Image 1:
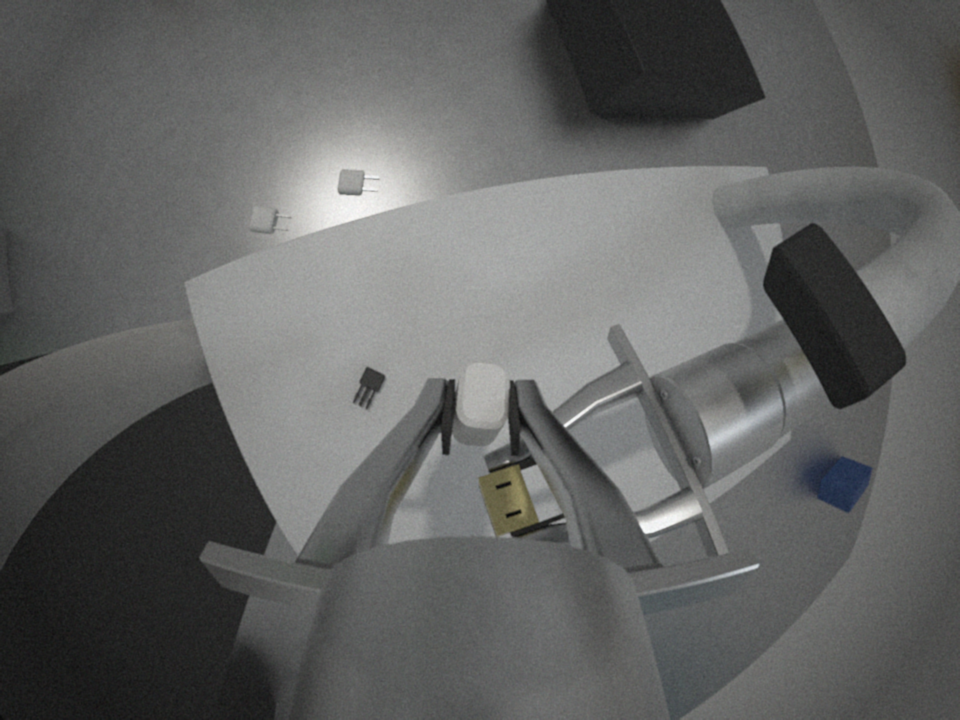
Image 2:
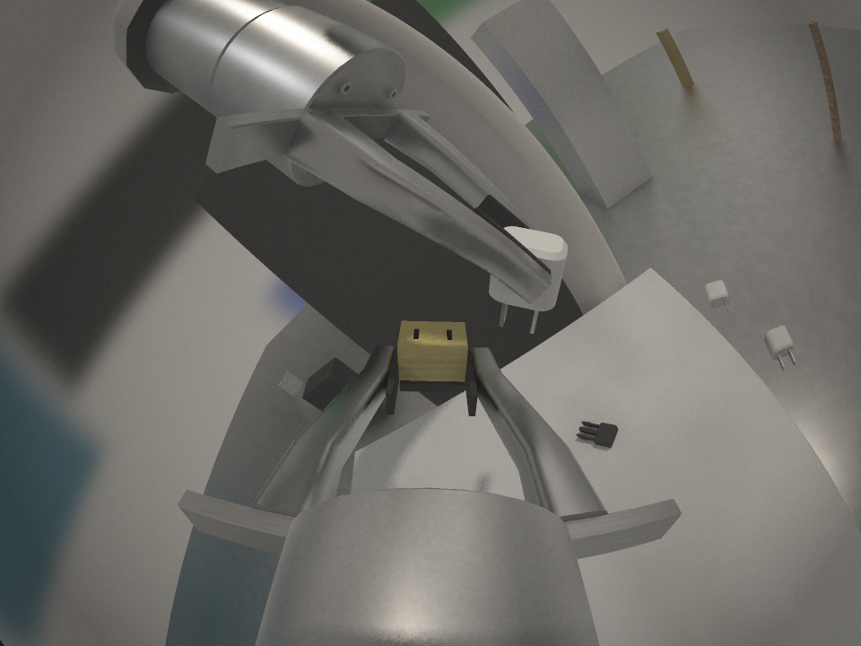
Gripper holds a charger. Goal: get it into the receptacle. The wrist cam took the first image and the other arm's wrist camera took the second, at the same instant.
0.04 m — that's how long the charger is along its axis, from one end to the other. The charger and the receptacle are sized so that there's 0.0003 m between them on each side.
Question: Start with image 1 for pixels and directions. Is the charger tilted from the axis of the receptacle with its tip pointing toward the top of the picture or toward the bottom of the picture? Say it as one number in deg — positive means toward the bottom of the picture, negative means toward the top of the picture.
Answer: 0
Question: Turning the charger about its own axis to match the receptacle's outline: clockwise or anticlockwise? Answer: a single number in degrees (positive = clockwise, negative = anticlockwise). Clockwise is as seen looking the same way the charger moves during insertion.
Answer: -21
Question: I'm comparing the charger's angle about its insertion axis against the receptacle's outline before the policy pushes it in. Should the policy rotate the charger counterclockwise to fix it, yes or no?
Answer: Yes.
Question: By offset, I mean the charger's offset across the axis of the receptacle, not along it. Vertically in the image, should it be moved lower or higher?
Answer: Lower
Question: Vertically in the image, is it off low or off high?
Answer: High
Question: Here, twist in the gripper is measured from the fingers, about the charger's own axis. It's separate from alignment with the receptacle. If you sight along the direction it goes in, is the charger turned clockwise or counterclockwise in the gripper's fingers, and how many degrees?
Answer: Clockwise, 3 degrees
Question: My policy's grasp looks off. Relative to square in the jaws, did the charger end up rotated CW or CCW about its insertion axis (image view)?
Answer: CW
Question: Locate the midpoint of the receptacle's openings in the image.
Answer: (508, 499)
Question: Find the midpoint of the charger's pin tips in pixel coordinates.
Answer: (470, 428)
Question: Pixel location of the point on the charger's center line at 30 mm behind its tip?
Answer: (480, 402)
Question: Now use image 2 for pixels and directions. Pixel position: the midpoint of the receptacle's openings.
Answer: (432, 334)
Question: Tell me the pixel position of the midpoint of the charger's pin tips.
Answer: (517, 325)
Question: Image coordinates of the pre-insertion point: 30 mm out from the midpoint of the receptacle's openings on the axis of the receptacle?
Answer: (434, 261)
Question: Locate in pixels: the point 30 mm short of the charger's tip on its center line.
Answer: (528, 262)
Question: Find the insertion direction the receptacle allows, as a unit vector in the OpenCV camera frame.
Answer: [-0.02, 0.84, 0.54]
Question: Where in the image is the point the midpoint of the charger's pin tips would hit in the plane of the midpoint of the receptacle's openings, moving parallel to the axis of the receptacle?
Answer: (517, 327)
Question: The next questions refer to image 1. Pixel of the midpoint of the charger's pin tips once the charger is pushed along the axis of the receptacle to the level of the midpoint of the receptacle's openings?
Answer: (470, 429)
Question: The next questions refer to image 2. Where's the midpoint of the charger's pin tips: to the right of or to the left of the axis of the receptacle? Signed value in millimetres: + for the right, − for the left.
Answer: 32.9
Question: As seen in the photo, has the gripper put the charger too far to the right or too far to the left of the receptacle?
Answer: It has put it too far to the right.
